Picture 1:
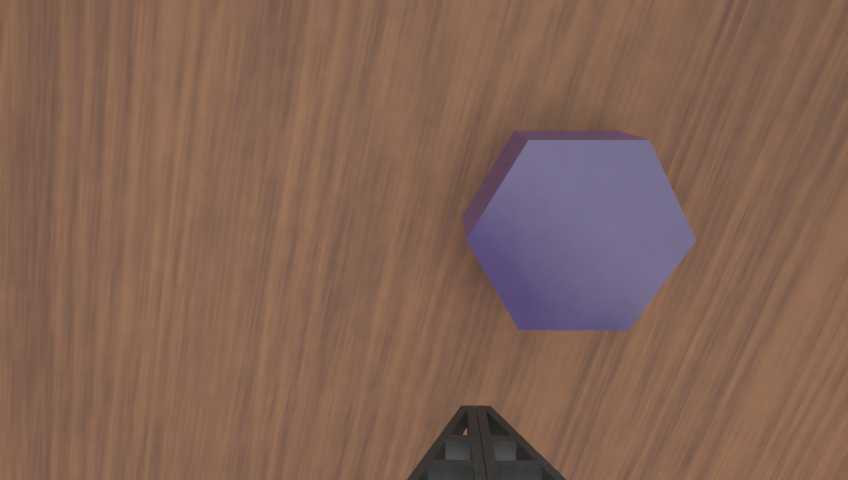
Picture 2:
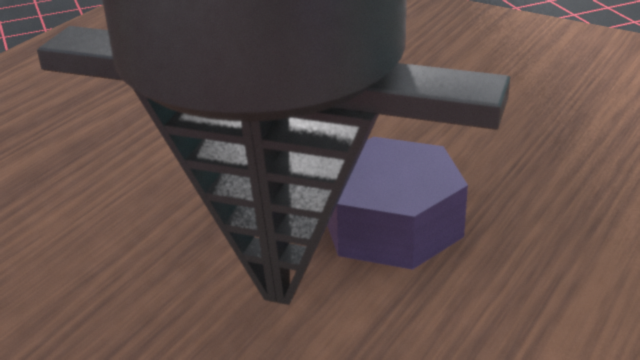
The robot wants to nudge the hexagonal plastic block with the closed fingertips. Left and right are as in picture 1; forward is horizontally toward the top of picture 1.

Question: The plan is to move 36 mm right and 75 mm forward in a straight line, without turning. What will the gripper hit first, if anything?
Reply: The hexagonal plastic block
